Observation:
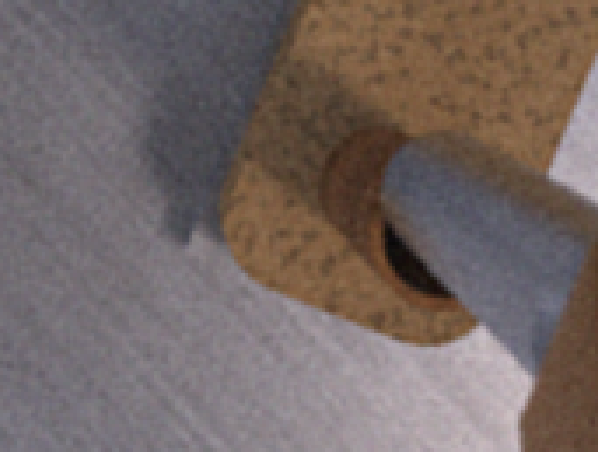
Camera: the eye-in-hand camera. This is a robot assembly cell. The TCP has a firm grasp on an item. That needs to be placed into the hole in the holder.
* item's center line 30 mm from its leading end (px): [533, 260]
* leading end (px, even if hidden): [442, 190]
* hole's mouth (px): [445, 235]

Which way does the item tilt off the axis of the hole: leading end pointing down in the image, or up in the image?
up

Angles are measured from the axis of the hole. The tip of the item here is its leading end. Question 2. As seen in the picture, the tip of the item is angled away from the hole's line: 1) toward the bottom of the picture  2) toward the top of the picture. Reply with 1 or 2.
2

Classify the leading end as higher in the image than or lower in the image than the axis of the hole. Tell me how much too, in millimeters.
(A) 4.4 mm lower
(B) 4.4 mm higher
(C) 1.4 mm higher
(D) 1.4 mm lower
B

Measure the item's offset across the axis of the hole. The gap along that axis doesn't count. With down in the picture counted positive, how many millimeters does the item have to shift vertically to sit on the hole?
4.4 mm
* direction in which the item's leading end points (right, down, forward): [0.00, -0.09, 1.00]
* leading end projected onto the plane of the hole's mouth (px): [438, 188]
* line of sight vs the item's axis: 15°
